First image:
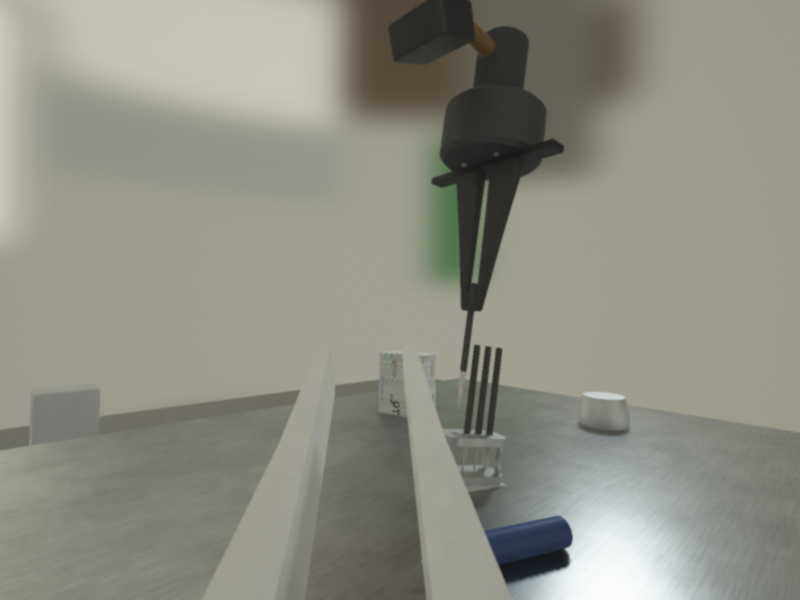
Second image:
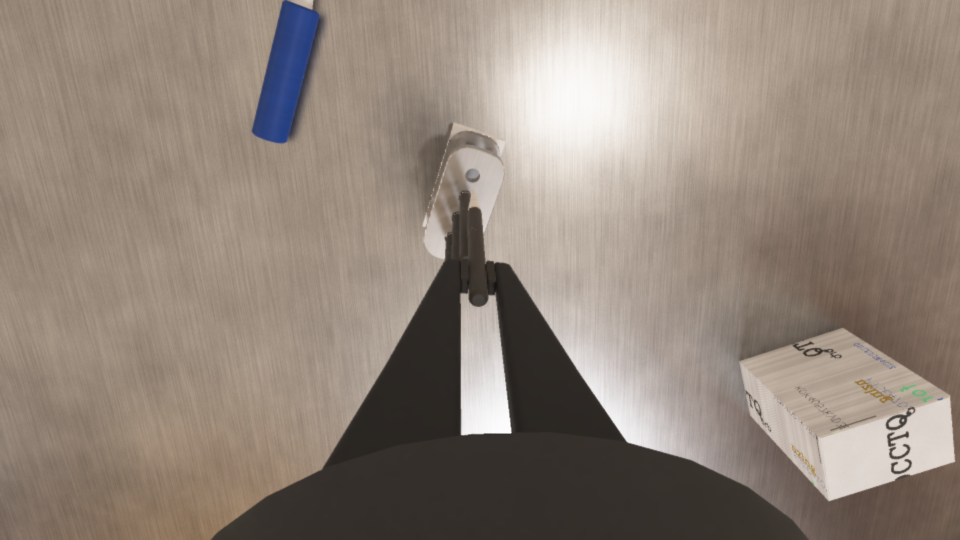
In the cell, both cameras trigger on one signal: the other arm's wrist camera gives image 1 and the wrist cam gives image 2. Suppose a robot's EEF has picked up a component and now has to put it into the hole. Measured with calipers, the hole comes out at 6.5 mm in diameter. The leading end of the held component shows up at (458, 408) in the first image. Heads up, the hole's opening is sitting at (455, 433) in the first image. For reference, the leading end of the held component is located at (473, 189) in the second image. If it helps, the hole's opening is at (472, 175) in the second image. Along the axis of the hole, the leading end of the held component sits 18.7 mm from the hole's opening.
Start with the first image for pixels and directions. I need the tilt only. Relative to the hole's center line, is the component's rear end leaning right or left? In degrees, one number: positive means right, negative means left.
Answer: 0
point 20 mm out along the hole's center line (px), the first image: (458, 406)
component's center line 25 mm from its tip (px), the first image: (462, 375)
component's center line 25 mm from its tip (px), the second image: (474, 209)
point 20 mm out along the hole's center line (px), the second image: (473, 189)
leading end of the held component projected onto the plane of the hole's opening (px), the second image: (472, 176)
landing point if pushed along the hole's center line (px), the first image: (455, 433)
